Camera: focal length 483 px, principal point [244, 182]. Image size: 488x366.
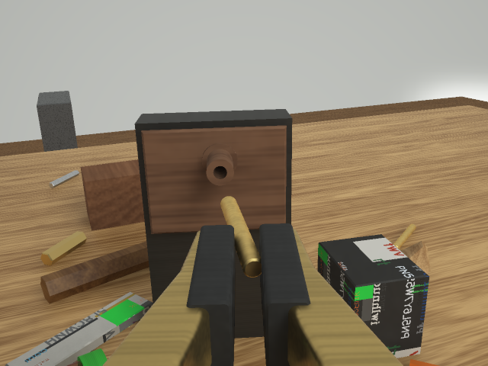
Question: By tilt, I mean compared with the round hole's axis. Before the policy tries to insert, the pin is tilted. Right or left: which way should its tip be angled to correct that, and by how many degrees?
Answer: Right, 7 degrees
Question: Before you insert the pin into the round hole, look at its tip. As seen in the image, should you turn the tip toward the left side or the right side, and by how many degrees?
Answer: The right side, 7 degrees
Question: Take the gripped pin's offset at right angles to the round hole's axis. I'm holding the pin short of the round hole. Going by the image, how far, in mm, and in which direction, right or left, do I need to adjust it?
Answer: 2.1 mm, left
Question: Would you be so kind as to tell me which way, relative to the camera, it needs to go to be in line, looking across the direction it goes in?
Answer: Away from the camera
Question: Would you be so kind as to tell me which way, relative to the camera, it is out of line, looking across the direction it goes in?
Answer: Toward the camera
